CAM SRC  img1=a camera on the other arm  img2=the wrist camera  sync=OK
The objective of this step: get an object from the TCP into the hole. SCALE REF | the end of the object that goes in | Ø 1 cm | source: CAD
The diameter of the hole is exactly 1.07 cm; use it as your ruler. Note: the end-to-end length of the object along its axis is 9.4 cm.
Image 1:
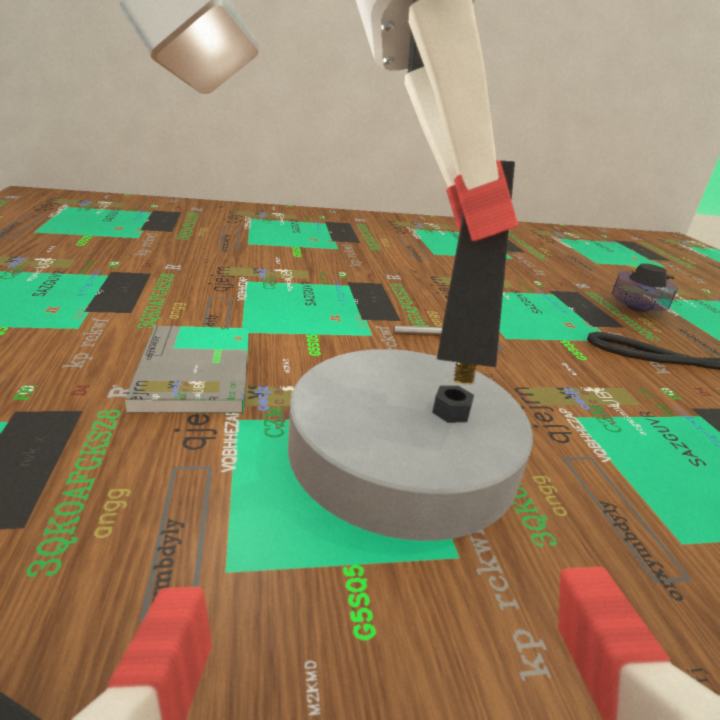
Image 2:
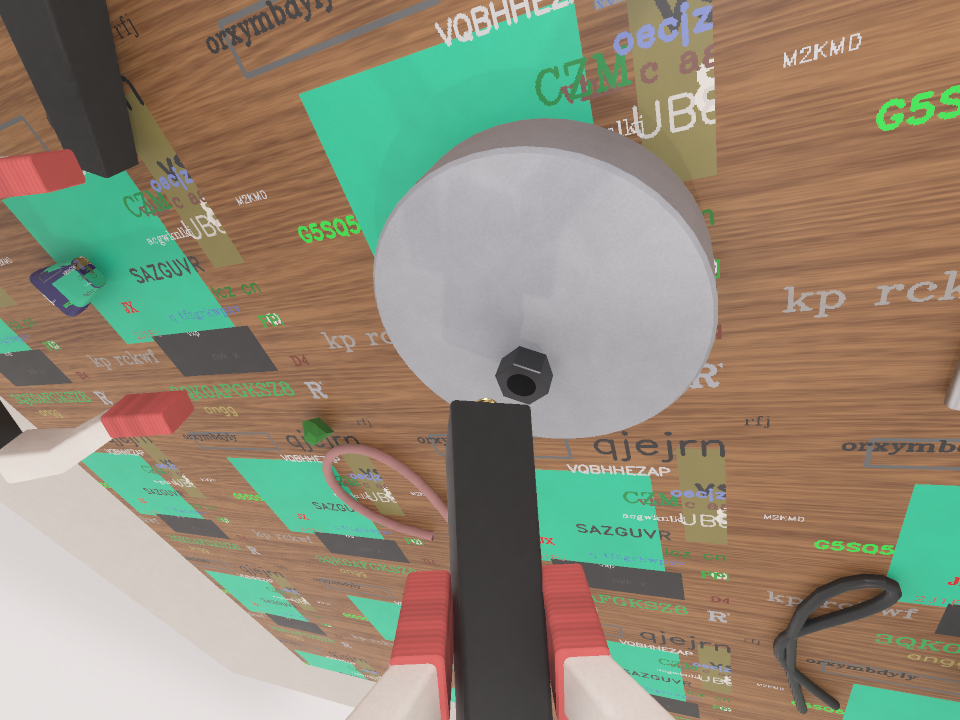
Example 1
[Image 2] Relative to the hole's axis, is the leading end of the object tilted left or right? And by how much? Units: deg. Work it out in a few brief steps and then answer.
Leading end at [485, 407]
50 mm back along its center line: [492, 537]
If it were straight, that would be at [435, 536]
The difference has a component of 54.2 px right
At about 3.72 px/mm, that's 54.2 / 3.72 = 14.6 mm
Its back end leans asin(14.6 / 50) = 17° that way, so its leading end points left
Final answer: left, 17°

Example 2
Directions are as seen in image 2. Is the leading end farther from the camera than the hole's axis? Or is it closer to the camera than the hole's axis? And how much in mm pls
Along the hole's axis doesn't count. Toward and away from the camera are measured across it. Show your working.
Image 2: leading end at [485, 407], hole at [521, 385]
Image 1: leading end at [463, 382], hole at [455, 394]
Let g be the gap along the axis, d the offset away from image 2's camera, and s the offset to the right in image 2
s ≈ -9.2 mm
In image 2 it looks 11.3 mm out along the axis: 0.71 g + 0.71 d + 0.03 s = 11.3
In image 1 it looks 2.3 mm across the axis (right is positive): 1.0 d + 0.08 s = 2.3
Solving: g = 13.3 mm, d = 3.0 mm
Final answer: farther, 3.0 mm

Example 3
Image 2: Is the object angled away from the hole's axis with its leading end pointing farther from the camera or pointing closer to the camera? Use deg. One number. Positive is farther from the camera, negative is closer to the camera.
7
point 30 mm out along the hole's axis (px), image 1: [468, 339]
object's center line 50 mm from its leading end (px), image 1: [478, 270]
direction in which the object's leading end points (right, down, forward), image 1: [-0.10, 0.98, 0.19]
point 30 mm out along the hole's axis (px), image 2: [500, 449]
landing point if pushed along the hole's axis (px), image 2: [495, 382]
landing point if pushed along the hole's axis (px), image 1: [457, 406]
